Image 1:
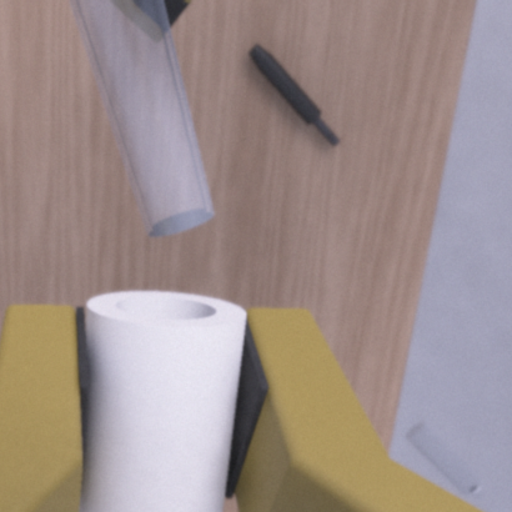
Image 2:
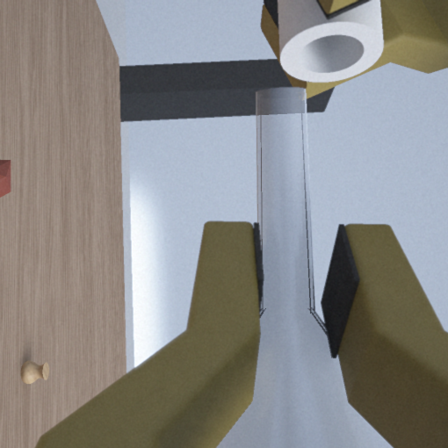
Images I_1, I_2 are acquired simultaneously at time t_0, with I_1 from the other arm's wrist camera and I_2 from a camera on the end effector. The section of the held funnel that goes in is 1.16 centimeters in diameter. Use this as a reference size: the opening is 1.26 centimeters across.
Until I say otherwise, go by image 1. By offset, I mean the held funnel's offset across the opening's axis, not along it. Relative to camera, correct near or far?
Near
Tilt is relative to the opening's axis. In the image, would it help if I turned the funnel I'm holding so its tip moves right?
No
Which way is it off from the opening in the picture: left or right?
Right
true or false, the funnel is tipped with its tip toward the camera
false
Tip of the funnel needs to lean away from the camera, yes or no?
No
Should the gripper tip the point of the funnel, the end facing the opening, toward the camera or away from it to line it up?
Toward the camera
